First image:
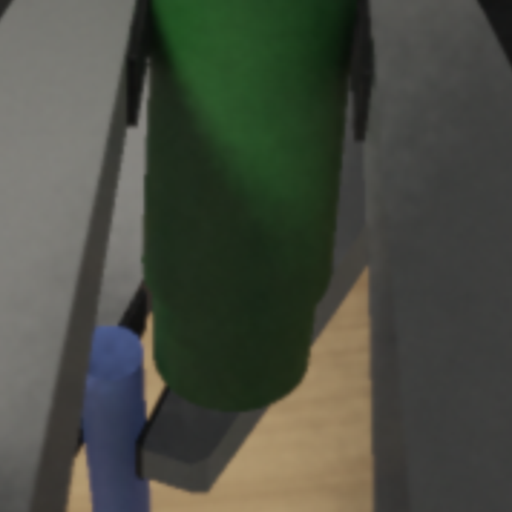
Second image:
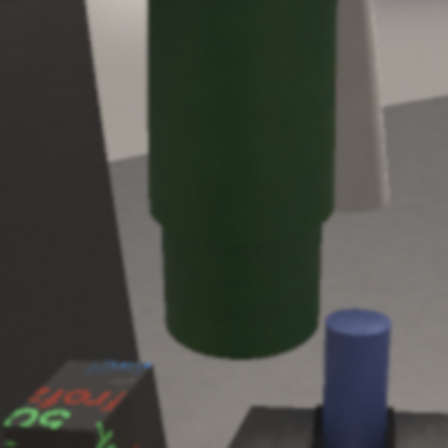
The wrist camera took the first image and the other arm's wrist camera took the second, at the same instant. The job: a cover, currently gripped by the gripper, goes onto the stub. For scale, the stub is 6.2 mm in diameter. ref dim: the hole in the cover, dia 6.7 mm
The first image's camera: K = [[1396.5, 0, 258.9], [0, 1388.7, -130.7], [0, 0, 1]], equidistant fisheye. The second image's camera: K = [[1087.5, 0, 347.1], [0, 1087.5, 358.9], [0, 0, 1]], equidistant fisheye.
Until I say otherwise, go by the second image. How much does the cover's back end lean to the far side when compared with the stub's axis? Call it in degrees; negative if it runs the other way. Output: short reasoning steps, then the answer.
Leading end at x=242, y=322
20 mm back along its center line: x=241, y=108
If it were straight, that would be at x=241, y=101
The difference has a component of 5.2 px to the near side
At about 2.59 px/mm, that's 5.2 / 2.59 = 2.0 mm
Its back end leans asin(2.0 / 20) = 6° that way, so its leading end points to the far side
=> -6
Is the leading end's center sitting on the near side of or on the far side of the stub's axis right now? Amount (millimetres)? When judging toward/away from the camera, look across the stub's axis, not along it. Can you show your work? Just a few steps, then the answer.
The second image: leading end at x=242, y=322, stub at x=358, y=321
The first image: leading end at x=230, y=355, stub at x=109, y=352
Let g be the gap along the axis, d the offset away from the second image's camera, and s the offset to the right in the second image
s ≈ -10.5 mm
In the second image it looks -0.5 mm out along the axis: 0.92 g + 0.39 d + 0.02 s = -0.5
In the first image it looks -1.0 mm out along the axis: 0.59 g - 0.74 d + 0.32 s = -1.0
Solving: g = 0.8 mm, d = -2.6 mm
=> Near side, 2.6 mm
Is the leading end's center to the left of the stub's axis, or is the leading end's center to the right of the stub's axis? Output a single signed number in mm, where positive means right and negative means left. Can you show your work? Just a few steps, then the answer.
Leading end at x=242, y=322, stub at x=358, y=321
Gap along the axis ≈ 0.8 mm
Pushed straight on, it lands at x=242, y=330
Its miss has a component of 115.7 px left
Scale that way ≈ 11.02 px/mm
Offset = 115.7 / 11.02 = 10.5 mm
=> -10.5
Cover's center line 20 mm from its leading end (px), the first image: x=241, y=187
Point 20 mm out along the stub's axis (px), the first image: x=98, y=203
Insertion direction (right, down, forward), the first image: [-0.03, 0.83, 0.55]
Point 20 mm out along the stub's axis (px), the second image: x=366, y=107
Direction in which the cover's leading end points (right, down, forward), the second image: [-0.04, 0.86, 0.51]
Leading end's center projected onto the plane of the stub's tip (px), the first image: x=230, y=360
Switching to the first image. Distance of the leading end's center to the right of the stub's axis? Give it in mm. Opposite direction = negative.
10.7
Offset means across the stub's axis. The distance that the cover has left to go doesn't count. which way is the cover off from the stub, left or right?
right
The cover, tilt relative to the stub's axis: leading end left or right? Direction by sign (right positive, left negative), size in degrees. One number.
-2
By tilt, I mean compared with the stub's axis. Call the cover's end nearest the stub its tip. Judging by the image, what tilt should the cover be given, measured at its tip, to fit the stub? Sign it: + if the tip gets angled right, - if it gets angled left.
2°
